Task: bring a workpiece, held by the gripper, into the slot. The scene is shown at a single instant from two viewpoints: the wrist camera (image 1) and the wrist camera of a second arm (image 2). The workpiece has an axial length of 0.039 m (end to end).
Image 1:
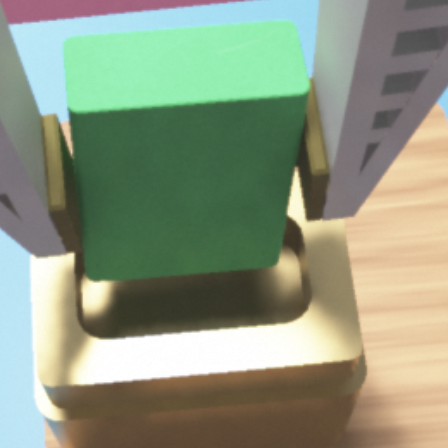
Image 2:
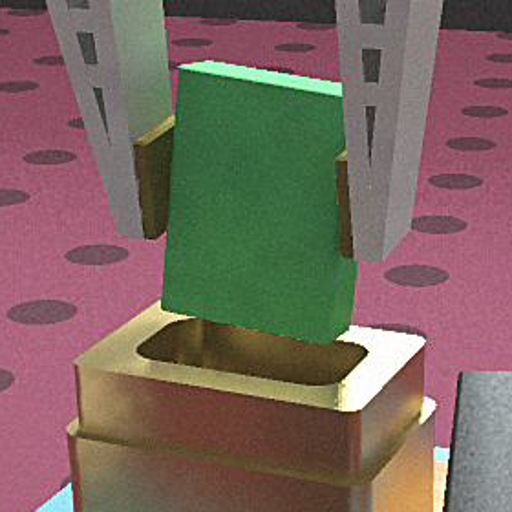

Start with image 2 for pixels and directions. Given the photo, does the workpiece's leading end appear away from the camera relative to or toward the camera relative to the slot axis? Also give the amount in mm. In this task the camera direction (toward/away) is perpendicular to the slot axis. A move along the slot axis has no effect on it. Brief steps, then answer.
Image 2: leading end at (255, 319), slot at (252, 350)
Image 1: leading end at (179, 241), slot at (190, 274)
Let g be the gap along the axis, d the offset away from image 2's camera, and s the offset to the right in image 2
s ≈ 0.6 mm
In image 2 it looks 5.0 mm out along the axis: 0.92 g + 0.38 d = 5.0
In image 1 it looks 5.2 mm out along the axis: 0.4 g + 0.82 d + 0.42 s = 5.2
Solving: g = 3.7 mm, d = 4.2 mm
So: away, 4.2 mm
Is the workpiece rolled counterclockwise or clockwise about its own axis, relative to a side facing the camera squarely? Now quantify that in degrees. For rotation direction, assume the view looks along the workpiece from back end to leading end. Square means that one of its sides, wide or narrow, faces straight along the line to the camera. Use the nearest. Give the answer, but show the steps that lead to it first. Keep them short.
Across its leading end, its midline runs from (173, 302) to (339, 337)
Square to the camera, that would run from (165, 310) to (345, 329)
So it's rolled about 22° clockwise
So: clockwise, 22°
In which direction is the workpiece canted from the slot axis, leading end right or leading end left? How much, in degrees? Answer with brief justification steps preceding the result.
Leading end at (255, 319)
30 mm back along its center line: (273, 134)
If it were straight, that would be at (250, 137)
The difference has a component of 23.3 px right
At about 6.48 px/mm, that's 23.3 / 6.48 = 3.6 mm
Its back end leans asin(3.6 / 30) = 7° that way, so its leading end points left
So: left, 7°
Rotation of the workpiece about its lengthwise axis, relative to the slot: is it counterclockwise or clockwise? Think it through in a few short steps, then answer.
Across its leading end, its midline runs from (173, 302) to (339, 337)
Matched to the slot, that would run from (175, 301) to (338, 338)
So it's rolled about 2° counterclockwise
So: counterclockwise
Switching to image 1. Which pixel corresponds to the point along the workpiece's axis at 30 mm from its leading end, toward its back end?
(183, 110)
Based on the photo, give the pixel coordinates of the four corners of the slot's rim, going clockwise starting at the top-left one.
(72, 229), (299, 208), (315, 321), (78, 343)
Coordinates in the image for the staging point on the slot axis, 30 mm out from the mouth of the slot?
(184, 181)
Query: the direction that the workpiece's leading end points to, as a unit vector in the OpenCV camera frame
[0.01, 0.50, 0.86]
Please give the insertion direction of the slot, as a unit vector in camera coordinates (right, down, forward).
[0.06, 0.37, 0.93]
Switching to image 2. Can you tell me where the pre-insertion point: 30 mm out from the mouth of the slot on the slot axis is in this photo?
(247, 168)
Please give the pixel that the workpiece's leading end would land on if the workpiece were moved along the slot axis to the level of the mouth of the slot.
(256, 340)
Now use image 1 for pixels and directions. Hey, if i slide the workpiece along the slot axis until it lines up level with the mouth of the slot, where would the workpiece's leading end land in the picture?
(180, 251)
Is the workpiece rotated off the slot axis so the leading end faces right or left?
left
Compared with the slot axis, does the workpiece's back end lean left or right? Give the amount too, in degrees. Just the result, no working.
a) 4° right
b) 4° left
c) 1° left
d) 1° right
a
